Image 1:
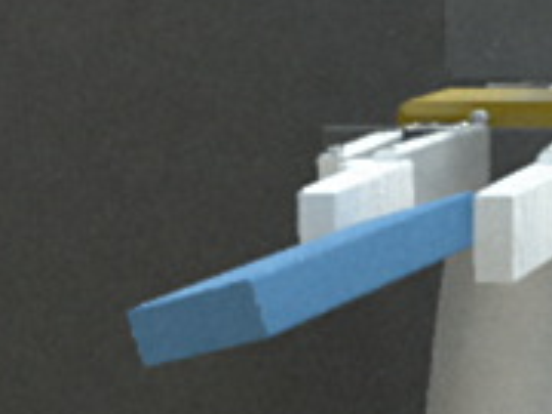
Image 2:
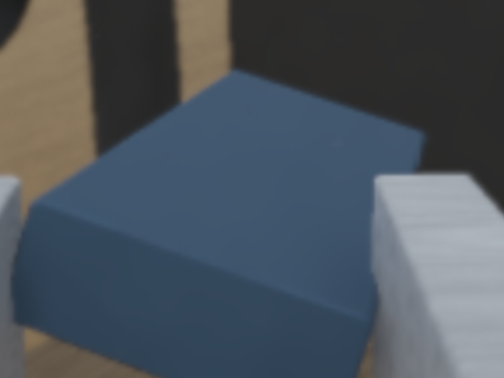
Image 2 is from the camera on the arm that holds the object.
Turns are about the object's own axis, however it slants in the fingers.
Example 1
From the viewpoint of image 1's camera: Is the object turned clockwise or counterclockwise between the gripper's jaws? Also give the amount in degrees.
counterclockwise, 17°

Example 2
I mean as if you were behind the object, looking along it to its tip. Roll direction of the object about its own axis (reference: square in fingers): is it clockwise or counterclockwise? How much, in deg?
clockwise, 17°

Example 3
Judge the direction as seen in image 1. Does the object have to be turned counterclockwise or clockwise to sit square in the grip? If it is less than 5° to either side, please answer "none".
clockwise

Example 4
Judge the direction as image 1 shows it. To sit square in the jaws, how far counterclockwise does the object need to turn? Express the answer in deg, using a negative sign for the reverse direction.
-17
